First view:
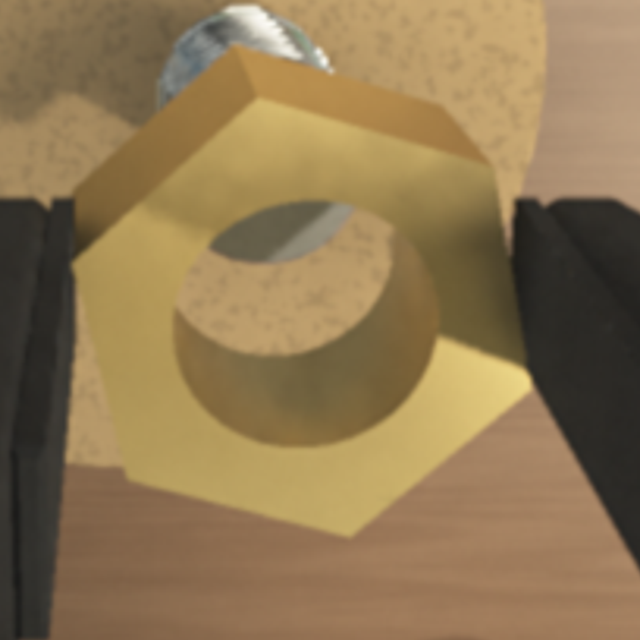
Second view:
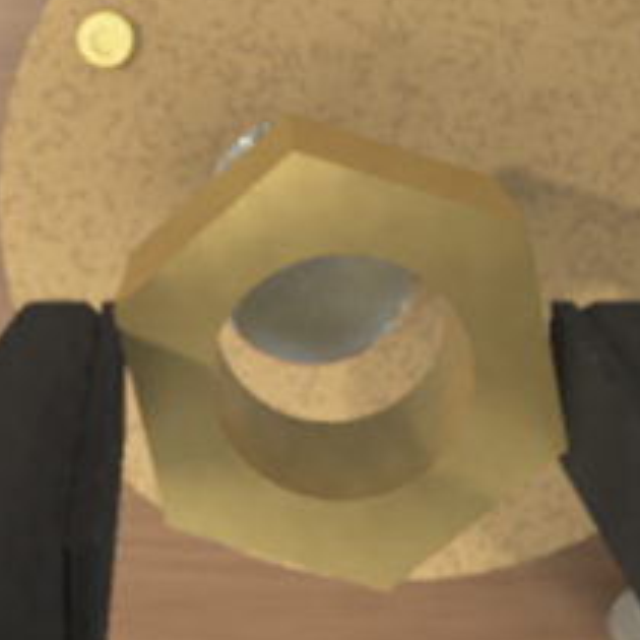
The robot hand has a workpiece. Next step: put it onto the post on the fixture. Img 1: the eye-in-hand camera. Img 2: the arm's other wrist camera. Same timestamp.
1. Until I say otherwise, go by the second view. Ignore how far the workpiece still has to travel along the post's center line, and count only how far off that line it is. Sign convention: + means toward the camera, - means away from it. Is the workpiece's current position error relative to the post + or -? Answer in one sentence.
The error is +.

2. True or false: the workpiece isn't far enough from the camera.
True

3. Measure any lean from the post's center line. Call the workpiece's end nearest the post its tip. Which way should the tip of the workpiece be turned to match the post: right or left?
Left

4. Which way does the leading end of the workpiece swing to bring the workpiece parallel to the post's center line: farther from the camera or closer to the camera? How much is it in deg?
2° closer

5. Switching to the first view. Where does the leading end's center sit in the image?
[277, 246]

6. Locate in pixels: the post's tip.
[265, 172]

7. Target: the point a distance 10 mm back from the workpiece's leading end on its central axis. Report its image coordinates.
[293, 291]

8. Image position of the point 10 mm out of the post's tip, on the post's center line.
[274, 205]

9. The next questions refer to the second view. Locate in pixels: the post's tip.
[312, 277]

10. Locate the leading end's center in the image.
[330, 313]

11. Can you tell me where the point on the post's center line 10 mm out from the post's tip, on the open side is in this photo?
[321, 310]

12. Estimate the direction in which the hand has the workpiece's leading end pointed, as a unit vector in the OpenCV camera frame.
[0.04, -0.26, 0.96]

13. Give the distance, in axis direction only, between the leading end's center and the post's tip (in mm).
16

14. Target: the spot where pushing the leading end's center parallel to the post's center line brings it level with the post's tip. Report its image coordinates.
[315, 261]

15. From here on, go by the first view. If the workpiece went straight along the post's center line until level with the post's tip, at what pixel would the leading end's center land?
[262, 189]

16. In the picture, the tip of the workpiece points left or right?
left

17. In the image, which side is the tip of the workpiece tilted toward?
Left
